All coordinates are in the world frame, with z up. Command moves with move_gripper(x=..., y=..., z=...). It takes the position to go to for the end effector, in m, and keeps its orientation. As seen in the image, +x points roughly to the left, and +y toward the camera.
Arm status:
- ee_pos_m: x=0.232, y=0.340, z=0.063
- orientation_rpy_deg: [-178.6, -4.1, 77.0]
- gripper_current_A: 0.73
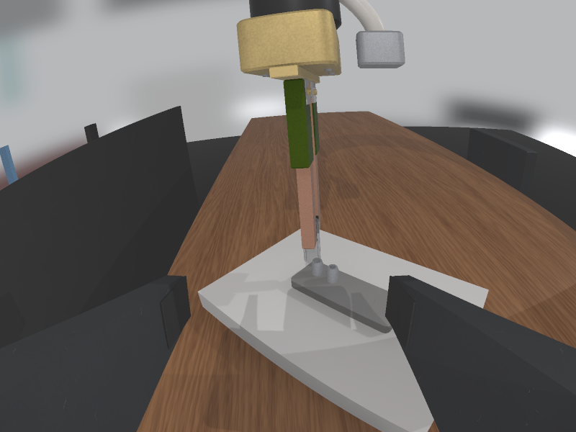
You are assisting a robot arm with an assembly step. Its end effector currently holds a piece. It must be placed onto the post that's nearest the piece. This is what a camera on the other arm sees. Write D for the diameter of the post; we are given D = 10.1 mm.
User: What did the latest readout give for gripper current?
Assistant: 0.73 A
